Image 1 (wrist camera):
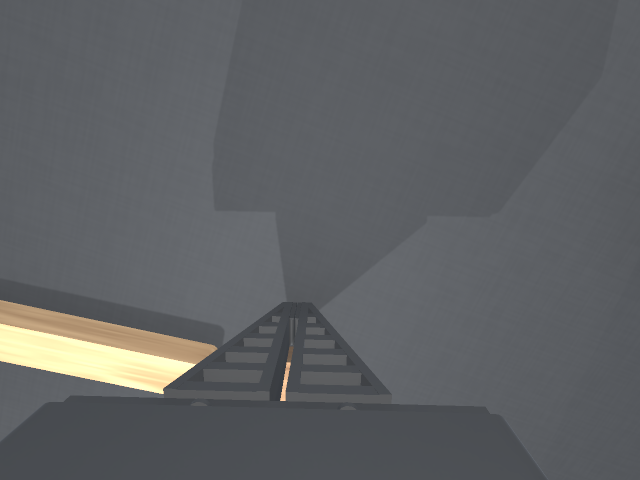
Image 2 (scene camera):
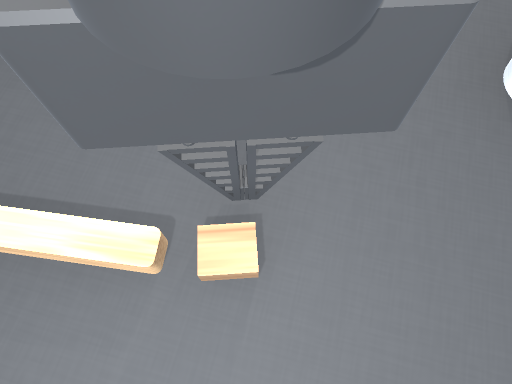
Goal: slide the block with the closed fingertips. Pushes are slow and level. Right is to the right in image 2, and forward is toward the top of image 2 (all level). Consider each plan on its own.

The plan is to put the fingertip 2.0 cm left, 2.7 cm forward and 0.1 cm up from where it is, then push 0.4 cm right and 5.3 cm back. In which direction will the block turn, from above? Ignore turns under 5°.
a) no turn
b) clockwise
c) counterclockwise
c

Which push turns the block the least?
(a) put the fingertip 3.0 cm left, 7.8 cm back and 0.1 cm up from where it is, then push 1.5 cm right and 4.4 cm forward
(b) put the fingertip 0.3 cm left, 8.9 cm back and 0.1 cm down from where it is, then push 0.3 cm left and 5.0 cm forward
(b)

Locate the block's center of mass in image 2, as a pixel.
[228, 251]

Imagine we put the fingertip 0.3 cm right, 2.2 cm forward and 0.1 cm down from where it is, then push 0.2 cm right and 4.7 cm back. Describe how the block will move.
It slides, and turns clockwise by about 15° (seen from above).
